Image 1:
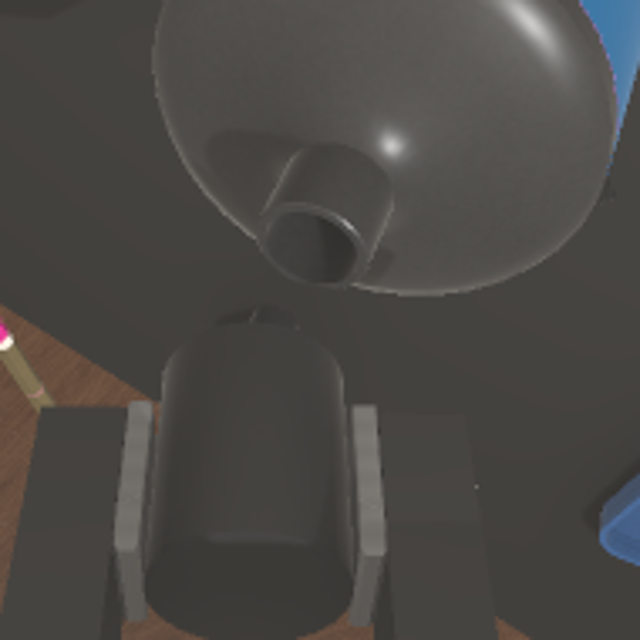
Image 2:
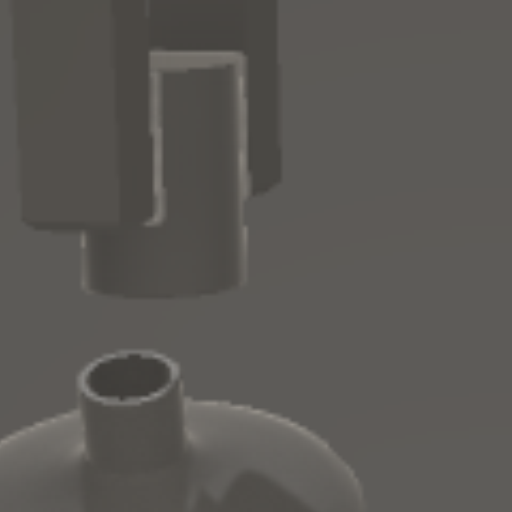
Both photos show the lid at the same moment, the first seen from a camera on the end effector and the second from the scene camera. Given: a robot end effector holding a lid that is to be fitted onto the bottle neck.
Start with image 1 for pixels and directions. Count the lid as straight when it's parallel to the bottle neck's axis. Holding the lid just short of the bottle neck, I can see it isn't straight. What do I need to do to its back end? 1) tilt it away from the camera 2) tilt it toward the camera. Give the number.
1

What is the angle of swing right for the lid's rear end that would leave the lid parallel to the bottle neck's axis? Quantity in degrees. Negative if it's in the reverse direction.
-17.3

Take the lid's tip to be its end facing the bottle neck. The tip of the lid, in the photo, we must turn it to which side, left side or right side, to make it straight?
right

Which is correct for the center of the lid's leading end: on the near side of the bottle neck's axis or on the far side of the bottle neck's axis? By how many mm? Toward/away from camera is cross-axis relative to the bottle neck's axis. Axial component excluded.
Far side, 6.9 mm

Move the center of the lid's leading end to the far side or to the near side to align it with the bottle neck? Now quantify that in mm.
Near side, 6.9 mm

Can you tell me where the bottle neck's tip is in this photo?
[310, 249]

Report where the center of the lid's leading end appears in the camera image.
[252, 385]

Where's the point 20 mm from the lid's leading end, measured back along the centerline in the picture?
[249, 548]

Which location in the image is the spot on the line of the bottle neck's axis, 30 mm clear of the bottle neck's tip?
[200, 482]

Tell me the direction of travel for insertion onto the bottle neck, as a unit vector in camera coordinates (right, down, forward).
[0.36, -0.77, 0.52]

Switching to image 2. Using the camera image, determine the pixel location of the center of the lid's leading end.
[164, 286]

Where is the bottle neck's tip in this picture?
[128, 377]

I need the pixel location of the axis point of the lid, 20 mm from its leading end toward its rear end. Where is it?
[158, 105]

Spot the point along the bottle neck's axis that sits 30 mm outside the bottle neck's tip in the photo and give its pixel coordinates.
[103, 142]

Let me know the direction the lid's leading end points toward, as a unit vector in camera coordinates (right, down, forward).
[0.03, 0.93, 0.36]

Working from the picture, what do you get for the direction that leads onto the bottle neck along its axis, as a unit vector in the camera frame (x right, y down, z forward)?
[0.08, 0.74, 0.67]

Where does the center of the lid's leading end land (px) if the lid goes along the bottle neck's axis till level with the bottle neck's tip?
[175, 392]

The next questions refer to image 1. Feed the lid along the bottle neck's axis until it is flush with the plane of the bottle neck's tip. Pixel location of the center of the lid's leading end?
[297, 288]
